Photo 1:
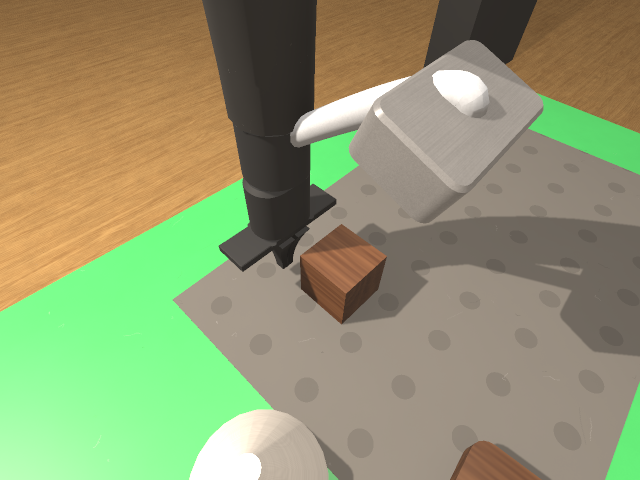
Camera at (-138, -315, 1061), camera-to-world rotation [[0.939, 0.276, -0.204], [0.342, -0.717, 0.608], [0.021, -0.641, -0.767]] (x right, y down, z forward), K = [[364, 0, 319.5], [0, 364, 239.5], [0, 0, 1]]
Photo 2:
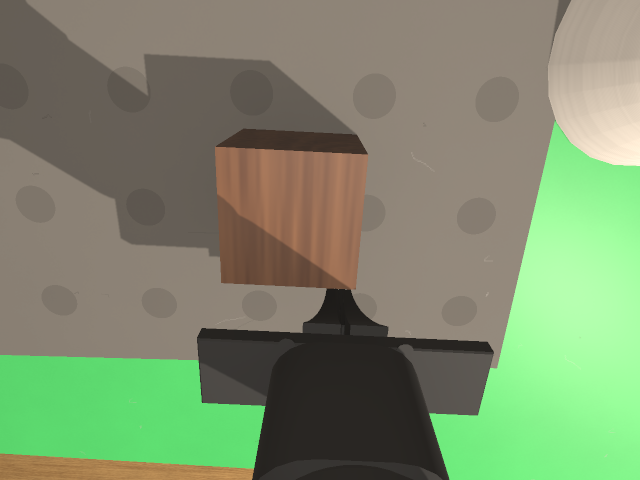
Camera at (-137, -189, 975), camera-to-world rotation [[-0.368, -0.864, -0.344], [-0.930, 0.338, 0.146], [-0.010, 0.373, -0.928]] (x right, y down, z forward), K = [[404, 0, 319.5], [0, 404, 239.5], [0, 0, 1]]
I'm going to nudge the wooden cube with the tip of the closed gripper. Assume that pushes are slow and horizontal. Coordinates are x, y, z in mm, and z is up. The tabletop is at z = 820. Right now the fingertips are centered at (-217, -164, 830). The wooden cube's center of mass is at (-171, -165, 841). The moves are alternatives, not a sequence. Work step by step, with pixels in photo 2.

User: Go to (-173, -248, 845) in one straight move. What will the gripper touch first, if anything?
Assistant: Path of the gripper's tip: (337, 296) to (543, 116)
Height above the table: 10 mm to 25 mm
After 16 mm, a finger hits the wooden cube at (347, 288).
Answer: The wooden cube

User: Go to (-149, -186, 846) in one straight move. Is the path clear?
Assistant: Path of the gripper's tip: (337, 296) to (329, 121)
Height above the table: 10 mm to 26 mm
After 13 mm, a finger hits the wooden cube at (345, 288).
Answer: No.

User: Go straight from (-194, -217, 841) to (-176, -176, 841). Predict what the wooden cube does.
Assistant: Center of mass: (294, 202)
Path: (457, 210) to (329, 203)
The line of the push goes through the center of mass.
That leaves almost no lever to turn it.
Answer: It slides along with almost no turn.

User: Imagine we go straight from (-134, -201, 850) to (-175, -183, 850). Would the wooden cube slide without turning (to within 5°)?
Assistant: Center of mass: (294, 202)
Path: (359, 48) to (347, 202)
Looking along the push, its line passes 17 mm left of the center of mass.
Pushing on the left turns it clockwise.
Answer: No

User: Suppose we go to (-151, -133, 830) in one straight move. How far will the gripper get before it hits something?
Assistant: Path of the gripper's tip: (337, 296) to (194, 175)
Height above the table: 10 mm to 10 mm
After 18 mm, a finger hits the wooden cube at (334, 288).
Answer: About 18 mm

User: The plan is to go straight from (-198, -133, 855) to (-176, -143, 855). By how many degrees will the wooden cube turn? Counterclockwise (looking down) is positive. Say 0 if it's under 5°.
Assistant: Center of mass: (294, 202)
Path: (237, 316) to (235, 253)
Looking along the push, its line passes 18 mm left of the center of mass.
Pushing on the left turns it clockwise.
Answer: -13
